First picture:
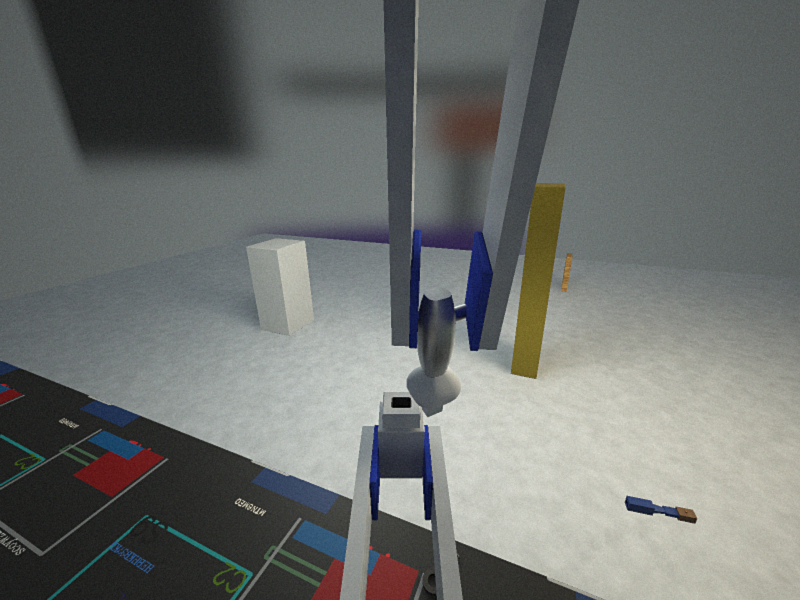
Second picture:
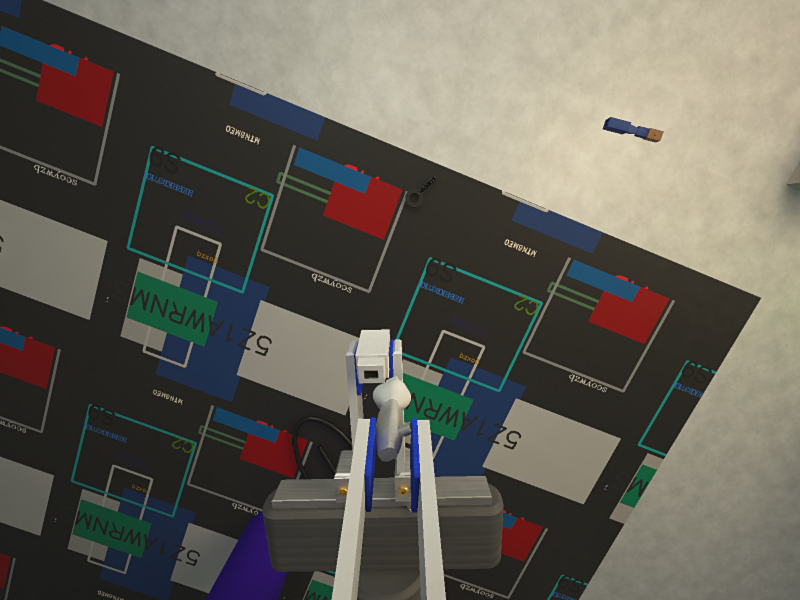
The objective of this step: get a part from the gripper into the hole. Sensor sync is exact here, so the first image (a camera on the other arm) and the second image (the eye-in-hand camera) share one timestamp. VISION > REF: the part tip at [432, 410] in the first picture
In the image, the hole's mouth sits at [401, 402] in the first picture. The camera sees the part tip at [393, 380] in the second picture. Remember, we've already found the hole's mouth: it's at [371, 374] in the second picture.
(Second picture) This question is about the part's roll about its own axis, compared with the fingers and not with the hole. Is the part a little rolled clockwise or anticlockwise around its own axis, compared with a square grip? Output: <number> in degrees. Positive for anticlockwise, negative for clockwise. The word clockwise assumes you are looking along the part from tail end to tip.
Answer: 29.6
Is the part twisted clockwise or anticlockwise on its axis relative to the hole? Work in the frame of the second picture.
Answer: anticlockwise
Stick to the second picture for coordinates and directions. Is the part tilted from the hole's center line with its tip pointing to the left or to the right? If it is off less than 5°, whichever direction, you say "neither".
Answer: neither
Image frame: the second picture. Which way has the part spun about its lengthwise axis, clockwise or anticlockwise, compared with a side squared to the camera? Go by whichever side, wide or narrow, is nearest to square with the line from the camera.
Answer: anticlockwise
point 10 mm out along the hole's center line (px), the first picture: [401, 381]
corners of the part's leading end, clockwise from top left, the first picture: [421, 409], [437, 403], [442, 411], [427, 417]
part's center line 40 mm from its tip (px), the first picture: [437, 308]
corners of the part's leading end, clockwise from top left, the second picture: [385, 380], [396, 375], [400, 381], [389, 385]
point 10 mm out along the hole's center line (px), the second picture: [369, 387]
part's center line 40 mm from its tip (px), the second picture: [388, 444]
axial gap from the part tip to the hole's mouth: 0.2 mm
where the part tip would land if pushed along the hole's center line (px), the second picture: [393, 380]
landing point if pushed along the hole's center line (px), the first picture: [432, 411]
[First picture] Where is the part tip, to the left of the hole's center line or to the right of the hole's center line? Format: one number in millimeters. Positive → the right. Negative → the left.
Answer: 10.3
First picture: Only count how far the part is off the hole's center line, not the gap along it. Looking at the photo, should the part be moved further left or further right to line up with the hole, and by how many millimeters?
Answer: Further left, 10.3 mm
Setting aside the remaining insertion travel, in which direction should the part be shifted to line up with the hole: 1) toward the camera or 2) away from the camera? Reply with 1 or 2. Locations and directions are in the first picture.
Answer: 2
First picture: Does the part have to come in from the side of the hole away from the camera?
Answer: No
